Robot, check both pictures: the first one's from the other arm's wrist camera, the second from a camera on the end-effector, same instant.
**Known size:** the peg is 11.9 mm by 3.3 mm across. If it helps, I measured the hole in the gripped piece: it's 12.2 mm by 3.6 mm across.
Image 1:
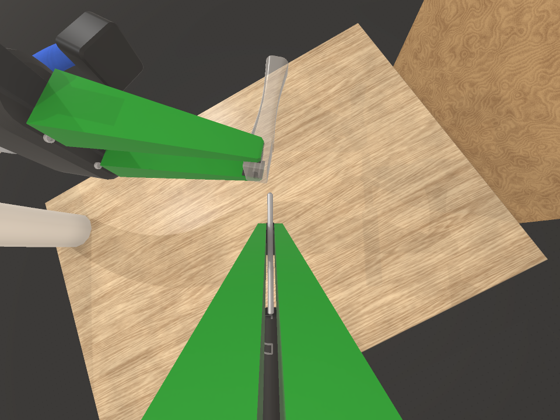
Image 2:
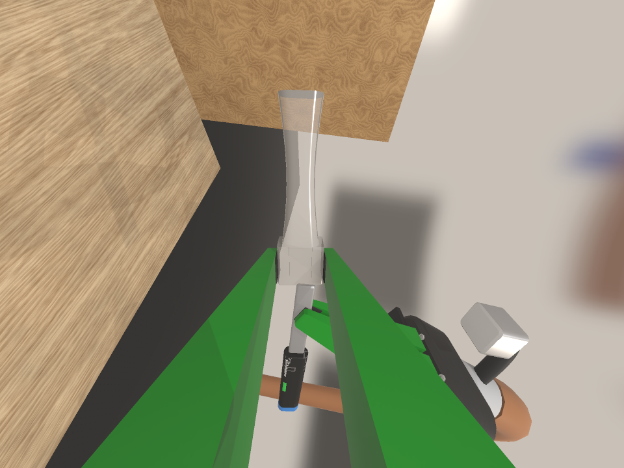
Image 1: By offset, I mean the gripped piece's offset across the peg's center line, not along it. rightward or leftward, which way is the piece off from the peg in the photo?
leftward
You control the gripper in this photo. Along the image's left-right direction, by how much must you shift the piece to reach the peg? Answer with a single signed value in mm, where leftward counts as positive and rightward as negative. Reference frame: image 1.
-9 mm
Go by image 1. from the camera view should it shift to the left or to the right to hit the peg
to the right
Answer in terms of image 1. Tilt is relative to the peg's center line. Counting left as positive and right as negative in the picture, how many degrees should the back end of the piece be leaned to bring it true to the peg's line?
10°
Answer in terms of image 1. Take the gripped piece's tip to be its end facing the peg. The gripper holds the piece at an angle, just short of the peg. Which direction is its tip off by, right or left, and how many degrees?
Left, 10 degrees
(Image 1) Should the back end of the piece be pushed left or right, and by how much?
Left, 10°
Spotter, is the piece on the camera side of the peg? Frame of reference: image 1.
No
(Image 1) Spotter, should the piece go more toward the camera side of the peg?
Yes
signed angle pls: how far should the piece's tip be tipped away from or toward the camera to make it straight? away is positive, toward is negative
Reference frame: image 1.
+5°
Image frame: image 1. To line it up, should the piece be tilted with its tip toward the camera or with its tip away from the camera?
Tilt it 5° with its tip away from the camera.
